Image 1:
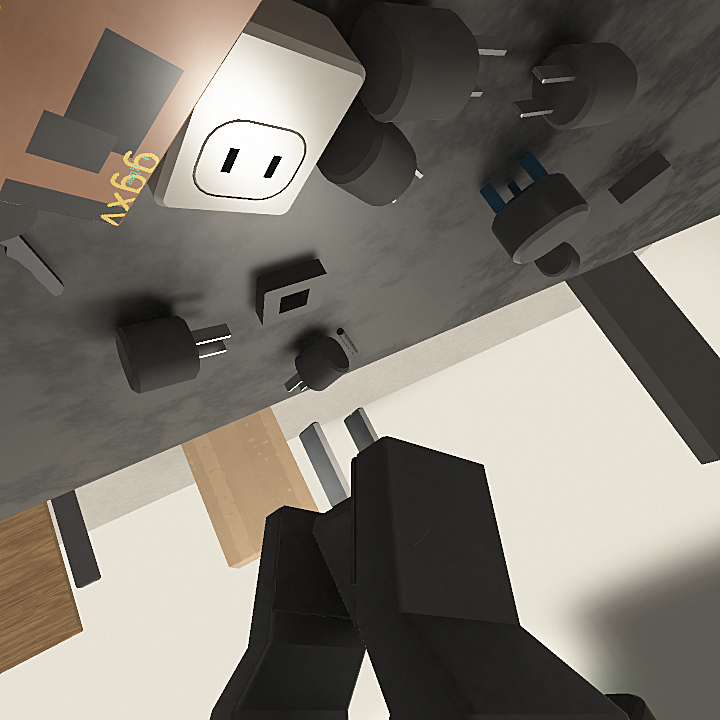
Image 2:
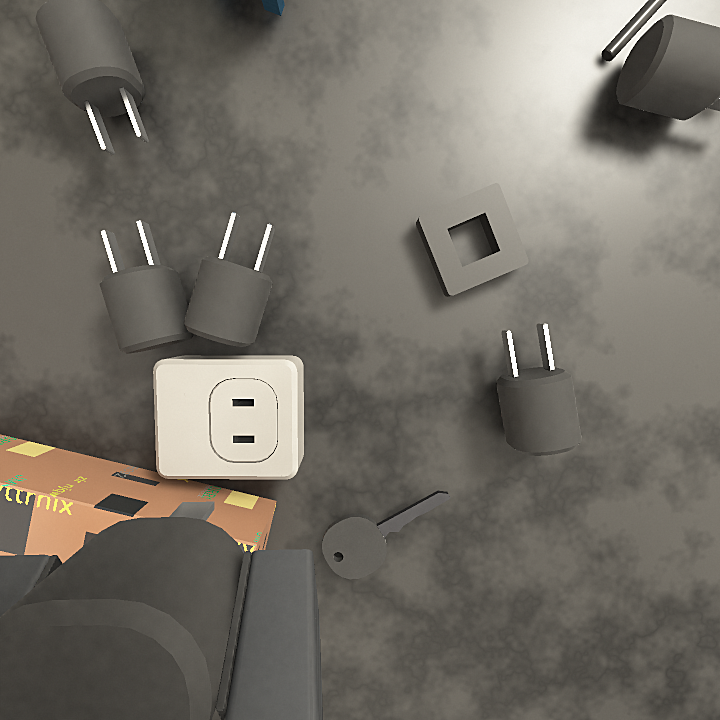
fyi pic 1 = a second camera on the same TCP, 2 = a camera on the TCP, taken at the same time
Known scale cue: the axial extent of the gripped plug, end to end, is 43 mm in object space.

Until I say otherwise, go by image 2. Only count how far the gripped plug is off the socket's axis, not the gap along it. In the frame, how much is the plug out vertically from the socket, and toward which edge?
8 mm, toward the bottom edge
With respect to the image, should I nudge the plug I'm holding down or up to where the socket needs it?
up
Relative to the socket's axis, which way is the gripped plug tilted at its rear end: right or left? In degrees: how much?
Right, 1 degree
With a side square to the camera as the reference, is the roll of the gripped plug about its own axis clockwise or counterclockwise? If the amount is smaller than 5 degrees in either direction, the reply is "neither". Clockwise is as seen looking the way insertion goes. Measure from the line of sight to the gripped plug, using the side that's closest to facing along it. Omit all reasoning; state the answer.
Counterclockwise
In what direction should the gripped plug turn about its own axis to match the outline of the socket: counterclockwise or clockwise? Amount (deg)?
Clockwise, 1 degree
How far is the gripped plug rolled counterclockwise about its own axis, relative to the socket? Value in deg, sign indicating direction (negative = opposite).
+1
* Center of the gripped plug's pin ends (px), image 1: (331, 420)
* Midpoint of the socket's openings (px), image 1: (252, 164)
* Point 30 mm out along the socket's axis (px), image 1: (301, 253)
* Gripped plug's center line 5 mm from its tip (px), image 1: (341, 440)
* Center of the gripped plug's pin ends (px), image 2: (200, 535)
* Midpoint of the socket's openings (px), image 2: (243, 421)
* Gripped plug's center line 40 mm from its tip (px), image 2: (92, 691)
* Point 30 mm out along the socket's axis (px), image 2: (217, 443)
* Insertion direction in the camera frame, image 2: [0.01, -0.08, 1.00]
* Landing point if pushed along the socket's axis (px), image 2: (267, 444)
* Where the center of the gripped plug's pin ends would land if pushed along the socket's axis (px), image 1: (212, 185)
